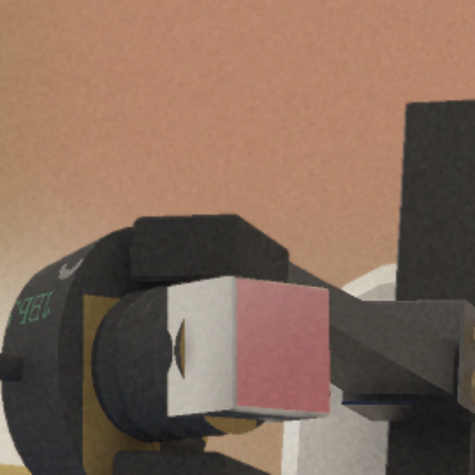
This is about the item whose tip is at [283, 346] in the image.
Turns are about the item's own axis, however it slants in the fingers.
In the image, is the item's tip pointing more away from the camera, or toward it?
Toward
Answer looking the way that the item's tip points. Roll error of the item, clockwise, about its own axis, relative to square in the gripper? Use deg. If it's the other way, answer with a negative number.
6
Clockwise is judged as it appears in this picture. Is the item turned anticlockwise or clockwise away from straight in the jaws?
Anticlockwise
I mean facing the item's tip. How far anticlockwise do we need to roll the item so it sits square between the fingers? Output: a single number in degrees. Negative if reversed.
-6
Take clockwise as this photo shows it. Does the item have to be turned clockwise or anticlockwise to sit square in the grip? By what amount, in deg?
Clockwise, 6 degrees
